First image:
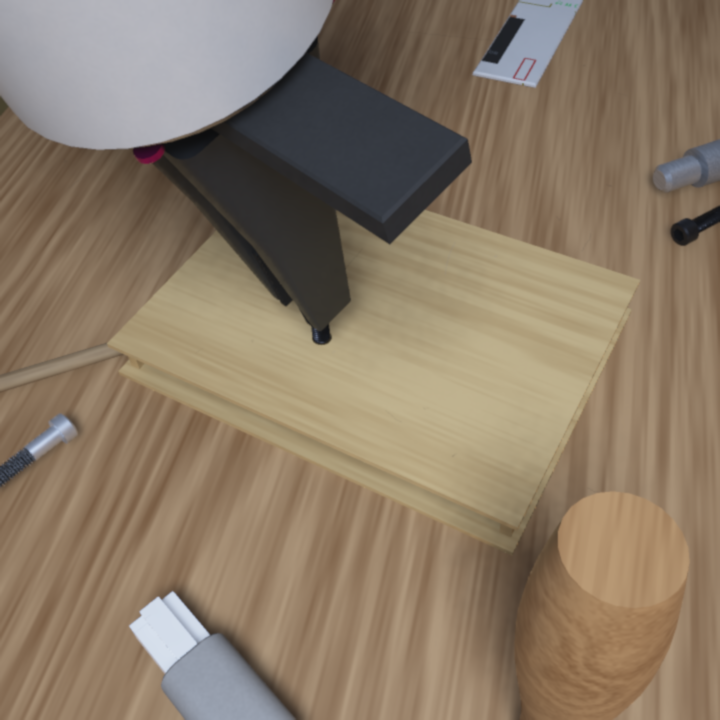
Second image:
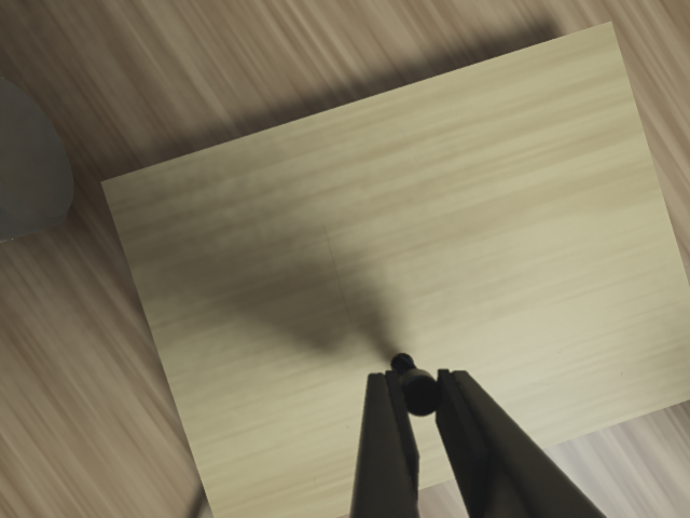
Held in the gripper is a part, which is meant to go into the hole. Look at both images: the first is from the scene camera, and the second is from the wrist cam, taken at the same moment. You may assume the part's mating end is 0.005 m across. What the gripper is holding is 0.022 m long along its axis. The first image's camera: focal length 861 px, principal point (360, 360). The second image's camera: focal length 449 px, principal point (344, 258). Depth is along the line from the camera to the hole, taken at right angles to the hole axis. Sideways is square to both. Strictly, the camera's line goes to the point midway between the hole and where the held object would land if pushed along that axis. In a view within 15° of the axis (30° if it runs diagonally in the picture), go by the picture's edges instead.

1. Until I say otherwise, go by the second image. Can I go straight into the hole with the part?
Yes. It's lined up and straight, so slide it straight in.

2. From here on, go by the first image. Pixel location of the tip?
(321, 337)

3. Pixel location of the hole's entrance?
(321, 337)

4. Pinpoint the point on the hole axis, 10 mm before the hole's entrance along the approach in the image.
(319, 312)

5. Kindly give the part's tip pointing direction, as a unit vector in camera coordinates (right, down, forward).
[0.04, 0.64, 0.77]

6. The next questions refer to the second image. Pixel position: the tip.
(401, 365)

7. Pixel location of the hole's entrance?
(402, 364)

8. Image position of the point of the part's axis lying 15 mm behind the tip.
(414, 385)

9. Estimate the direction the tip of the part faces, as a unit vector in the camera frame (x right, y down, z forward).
[-0.04, -0.03, 1.00]

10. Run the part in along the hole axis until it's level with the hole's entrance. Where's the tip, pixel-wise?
(401, 364)

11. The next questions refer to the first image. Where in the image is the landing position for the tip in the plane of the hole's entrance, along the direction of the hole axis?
(321, 337)
